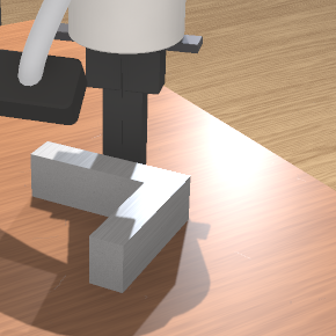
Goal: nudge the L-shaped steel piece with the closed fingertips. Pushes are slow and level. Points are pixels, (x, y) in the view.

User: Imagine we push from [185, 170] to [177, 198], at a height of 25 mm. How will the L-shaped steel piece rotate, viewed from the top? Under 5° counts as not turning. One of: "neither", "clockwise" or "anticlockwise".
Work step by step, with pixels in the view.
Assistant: In the view, it goes mostly down.
The center of mass is at [118, 205]. Projected to the push's height, it's at [118, 192].
The push's line passes right of the center of mass.
Pushing down, right of the center of mass, turns it clockwise.
Answer: clockwise
